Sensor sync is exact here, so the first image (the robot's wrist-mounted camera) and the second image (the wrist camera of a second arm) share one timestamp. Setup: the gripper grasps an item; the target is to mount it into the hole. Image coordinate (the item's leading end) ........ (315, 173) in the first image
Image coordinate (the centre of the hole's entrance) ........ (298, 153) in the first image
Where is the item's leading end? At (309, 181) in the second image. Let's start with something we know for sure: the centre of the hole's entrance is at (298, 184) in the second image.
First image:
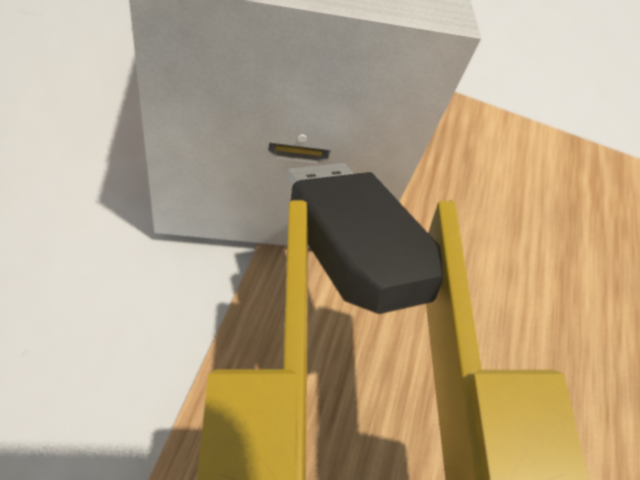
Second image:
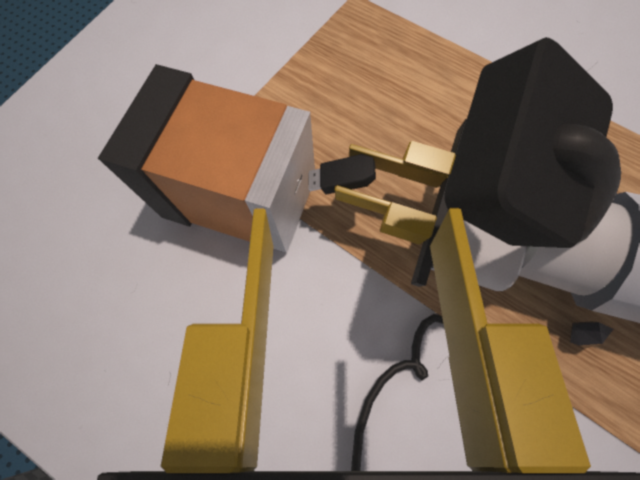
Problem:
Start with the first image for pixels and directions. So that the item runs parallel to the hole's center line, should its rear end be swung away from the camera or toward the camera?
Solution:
Away

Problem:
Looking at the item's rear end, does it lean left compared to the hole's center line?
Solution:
No

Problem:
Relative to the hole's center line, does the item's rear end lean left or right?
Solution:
Right

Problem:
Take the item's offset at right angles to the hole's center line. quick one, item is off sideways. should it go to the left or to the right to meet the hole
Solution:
to the left

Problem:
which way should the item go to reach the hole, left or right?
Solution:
left
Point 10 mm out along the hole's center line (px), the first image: (298, 186)
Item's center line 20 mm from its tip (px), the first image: (352, 222)
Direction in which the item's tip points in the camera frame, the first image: [-0.39, -0.59, 0.71]
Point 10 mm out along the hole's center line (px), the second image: (312, 189)
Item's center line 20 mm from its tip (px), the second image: (338, 175)
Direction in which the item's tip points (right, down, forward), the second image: [-0.93, 0.14, 0.34]
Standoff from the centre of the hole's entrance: 7 mm
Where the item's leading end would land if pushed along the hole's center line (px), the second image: (300, 179)
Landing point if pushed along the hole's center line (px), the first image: (315, 152)
